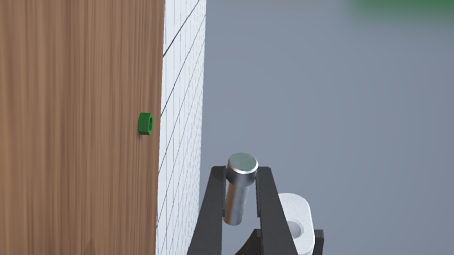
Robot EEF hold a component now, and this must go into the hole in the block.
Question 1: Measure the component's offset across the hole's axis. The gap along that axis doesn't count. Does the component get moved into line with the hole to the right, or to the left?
right
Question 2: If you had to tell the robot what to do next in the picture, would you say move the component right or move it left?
I'd say move it right.
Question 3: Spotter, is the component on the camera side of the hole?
Yes
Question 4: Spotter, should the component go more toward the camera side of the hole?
No
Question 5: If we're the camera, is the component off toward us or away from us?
toward us
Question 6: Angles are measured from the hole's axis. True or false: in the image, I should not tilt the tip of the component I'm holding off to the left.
True
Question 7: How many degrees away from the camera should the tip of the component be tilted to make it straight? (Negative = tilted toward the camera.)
4°
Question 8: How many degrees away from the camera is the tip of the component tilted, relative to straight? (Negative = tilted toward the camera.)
-4°
